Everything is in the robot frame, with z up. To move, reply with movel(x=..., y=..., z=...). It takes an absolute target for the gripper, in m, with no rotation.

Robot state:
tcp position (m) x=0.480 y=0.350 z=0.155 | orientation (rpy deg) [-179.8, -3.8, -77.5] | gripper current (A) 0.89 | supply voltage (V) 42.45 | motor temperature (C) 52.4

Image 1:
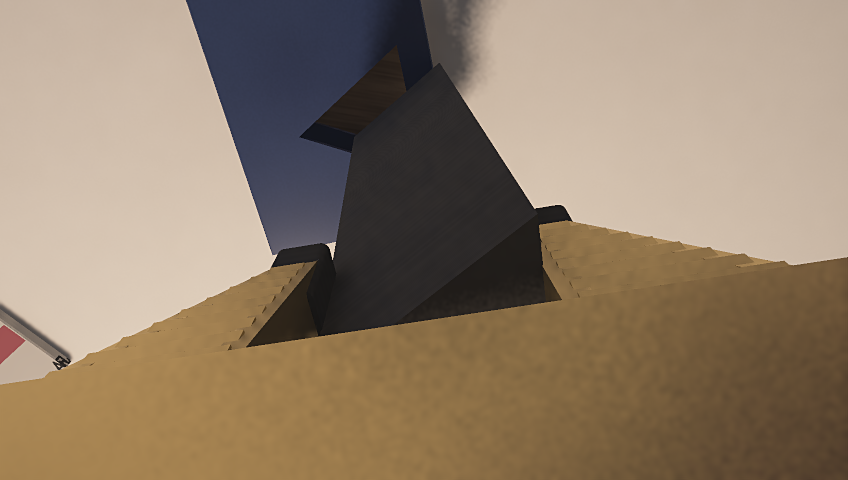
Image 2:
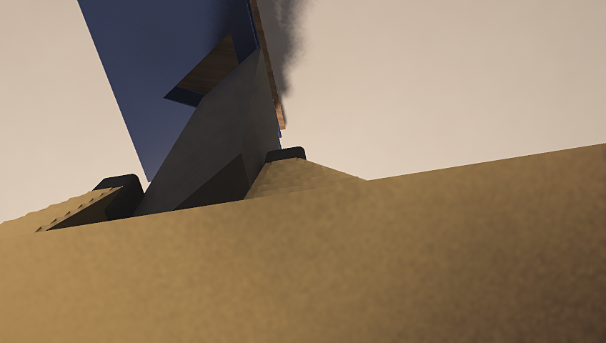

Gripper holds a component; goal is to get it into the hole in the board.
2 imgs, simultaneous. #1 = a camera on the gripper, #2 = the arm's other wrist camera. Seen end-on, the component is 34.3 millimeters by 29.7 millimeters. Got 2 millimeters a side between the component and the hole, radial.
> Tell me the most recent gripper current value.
0.89 A
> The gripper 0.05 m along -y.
movel(x=0.480, y=0.300, z=0.155)
